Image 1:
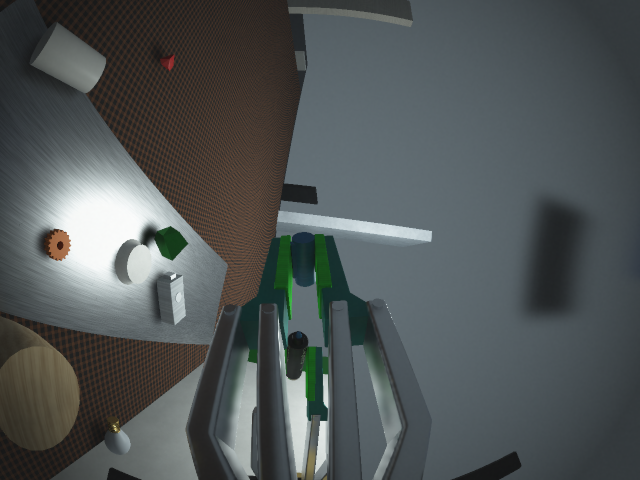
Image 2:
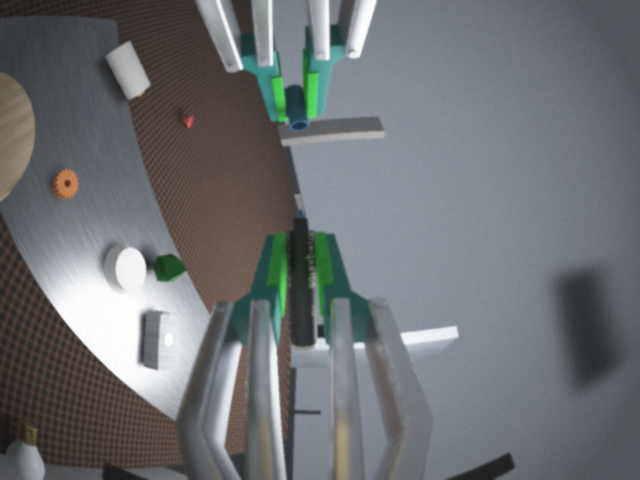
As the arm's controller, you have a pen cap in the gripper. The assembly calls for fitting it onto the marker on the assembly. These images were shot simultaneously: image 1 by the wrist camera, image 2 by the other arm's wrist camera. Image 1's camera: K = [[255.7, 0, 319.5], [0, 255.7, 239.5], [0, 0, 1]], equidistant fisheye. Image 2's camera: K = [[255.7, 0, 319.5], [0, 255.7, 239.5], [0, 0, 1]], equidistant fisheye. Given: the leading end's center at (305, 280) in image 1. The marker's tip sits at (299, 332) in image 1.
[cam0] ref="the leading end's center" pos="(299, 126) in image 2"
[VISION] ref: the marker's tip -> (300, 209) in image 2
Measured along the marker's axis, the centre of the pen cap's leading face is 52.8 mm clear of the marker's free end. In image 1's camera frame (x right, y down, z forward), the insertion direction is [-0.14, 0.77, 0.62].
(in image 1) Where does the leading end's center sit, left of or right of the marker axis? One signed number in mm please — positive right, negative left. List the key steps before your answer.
Leading end at (305, 280), marker at (299, 332)
Gap along the axis ≈ 52.8 mm
Pushed straight on, it lands at (298, 326)
Its miss has a component of 1.1 px left
Scale that way ≈ 1.34 px/mm
Offset = 1.1 / 1.34 = 0.8 mm
Answer: -0.8

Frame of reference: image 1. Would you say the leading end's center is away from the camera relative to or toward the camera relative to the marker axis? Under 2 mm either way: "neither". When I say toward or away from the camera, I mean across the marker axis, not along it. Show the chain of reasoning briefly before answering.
Image 1: leading end at (305, 280), marker at (299, 332)
Image 2: leading end at (299, 126), marker at (300, 209)
Let g be the gap along the axis, d the offset away from image 1's camera, and s the offset to the right in image 1
s ≈ -0.8 mm
In image 1 it looks 31.4 mm out along the axis: 0.51 g + 0.86 d = 31.4
In image 2 it looks 52.4 mm out along the axis: 1.0 g - 0.05 d + 0.01 s = 52.4
Solving: g = 52.7 mm, d = 5.3 mm
Answer: Away

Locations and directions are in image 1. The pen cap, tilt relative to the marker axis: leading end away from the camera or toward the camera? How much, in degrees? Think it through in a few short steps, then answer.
Leading end at (305, 280)
20 mm back along its center line: (304, 252)
If it were straight, that would be at (308, 256)
The difference has a component of 3.3 px away from the camera
At about 1.21 px/mm, that's 3.3 / 1.21 = 2.7 mm
Its back end leans asin(2.7 / 20) = 8° that way, so its leading end points toward the camera
Answer: Toward, 8°

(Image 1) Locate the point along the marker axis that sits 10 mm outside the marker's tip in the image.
(300, 325)

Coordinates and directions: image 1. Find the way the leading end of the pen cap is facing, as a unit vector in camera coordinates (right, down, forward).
[0.01, 0.86, 0.50]

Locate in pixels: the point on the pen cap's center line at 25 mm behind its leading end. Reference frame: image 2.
(294, 95)

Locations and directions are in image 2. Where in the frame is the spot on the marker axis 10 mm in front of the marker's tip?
(300, 192)

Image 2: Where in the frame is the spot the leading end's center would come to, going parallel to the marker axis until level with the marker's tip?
(300, 210)

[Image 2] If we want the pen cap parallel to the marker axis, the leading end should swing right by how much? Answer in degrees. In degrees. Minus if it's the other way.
-8
